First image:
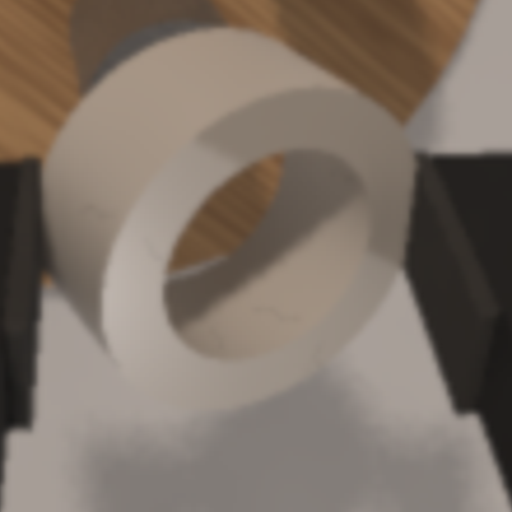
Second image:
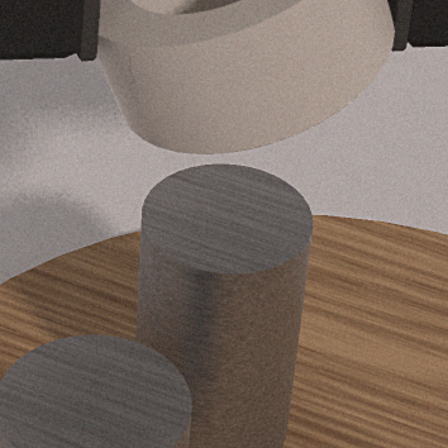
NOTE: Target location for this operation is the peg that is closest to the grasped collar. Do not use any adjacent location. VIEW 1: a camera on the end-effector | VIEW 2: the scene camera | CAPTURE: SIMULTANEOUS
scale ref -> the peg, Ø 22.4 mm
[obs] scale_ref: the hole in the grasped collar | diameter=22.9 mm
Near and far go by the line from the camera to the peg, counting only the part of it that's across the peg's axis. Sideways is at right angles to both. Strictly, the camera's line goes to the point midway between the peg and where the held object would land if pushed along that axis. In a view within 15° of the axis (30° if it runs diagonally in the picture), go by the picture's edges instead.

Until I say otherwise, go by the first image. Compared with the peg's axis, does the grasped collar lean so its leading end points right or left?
left
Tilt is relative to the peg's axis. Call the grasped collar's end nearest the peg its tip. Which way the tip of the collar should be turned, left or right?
It should be turned to the right.
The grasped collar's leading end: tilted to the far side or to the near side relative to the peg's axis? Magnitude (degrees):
near side, 14.1 degrees
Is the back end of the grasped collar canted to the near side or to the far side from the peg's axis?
far side
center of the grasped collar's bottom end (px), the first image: (190, 185)
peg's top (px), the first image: (176, 108)
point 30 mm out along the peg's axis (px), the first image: (220, 205)
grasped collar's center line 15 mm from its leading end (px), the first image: (267, 254)
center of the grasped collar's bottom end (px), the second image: (256, 63)
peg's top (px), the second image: (227, 216)
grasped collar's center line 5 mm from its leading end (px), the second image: (244, 30)
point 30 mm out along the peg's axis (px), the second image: (244, 24)
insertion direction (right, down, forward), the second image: [-0.09, 0.79, 0.61]
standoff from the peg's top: 23.8 mm
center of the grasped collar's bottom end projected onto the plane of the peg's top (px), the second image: (242, 213)
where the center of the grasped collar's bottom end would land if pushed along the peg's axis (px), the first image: (160, 111)
